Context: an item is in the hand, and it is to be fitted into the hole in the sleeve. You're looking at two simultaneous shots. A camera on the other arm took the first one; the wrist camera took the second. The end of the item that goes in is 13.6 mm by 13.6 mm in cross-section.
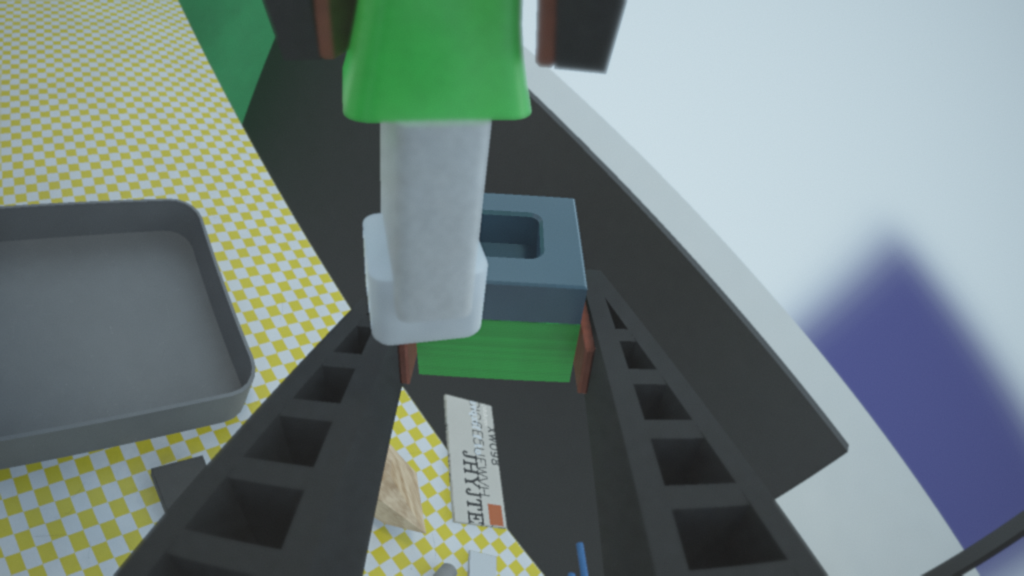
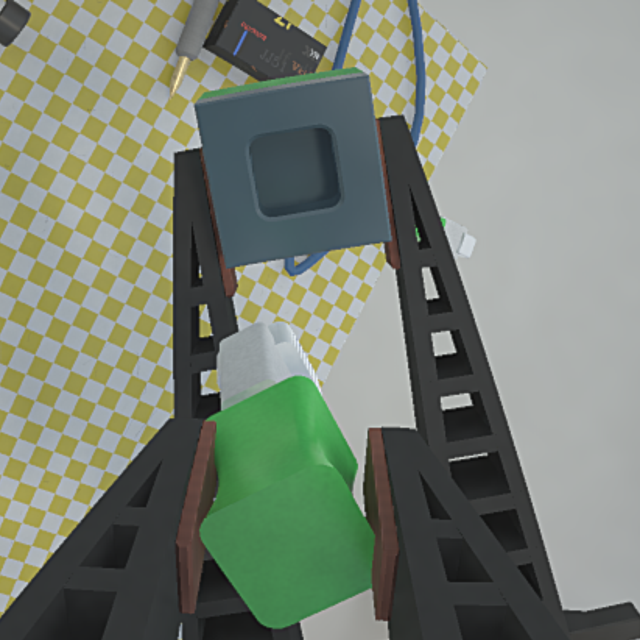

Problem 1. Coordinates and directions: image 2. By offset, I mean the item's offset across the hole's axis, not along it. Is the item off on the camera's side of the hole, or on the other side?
the other side
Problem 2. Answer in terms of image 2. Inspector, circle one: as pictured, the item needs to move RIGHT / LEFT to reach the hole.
Right
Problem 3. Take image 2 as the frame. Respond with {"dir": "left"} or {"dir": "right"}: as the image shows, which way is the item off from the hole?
{"dir": "left"}
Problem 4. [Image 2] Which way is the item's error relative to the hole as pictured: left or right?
Left
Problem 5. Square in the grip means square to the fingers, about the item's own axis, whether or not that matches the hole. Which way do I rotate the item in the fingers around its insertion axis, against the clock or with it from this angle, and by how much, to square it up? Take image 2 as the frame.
With the clock, 29°
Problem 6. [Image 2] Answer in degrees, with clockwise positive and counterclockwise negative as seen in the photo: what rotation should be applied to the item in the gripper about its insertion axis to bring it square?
+29°
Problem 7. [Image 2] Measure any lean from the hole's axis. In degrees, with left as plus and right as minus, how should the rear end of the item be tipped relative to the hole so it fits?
+4°
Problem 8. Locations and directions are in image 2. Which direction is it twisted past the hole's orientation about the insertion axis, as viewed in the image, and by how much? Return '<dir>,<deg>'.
counterclockwise,17
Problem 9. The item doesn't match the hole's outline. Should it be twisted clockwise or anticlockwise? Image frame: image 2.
clockwise
